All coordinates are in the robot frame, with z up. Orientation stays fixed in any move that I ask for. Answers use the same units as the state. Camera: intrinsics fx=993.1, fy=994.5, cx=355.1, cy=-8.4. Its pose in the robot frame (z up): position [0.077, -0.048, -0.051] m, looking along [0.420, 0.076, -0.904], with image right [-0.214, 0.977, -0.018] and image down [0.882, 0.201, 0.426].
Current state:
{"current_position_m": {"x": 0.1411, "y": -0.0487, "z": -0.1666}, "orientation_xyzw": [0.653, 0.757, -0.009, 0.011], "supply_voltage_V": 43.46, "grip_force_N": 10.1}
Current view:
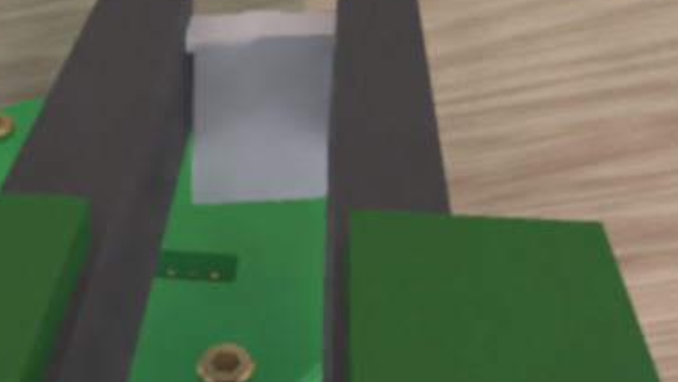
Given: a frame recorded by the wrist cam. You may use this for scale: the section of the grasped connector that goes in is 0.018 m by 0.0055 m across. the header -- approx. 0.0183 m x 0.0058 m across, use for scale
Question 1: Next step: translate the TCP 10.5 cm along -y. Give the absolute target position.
{"x": 0.1411, "y": -0.1537, "z": -0.1666}

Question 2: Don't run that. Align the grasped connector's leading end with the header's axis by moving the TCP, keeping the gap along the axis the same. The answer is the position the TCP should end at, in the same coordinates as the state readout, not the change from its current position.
{"x": 0.1428, "y": -0.0599, "z": -0.1624}
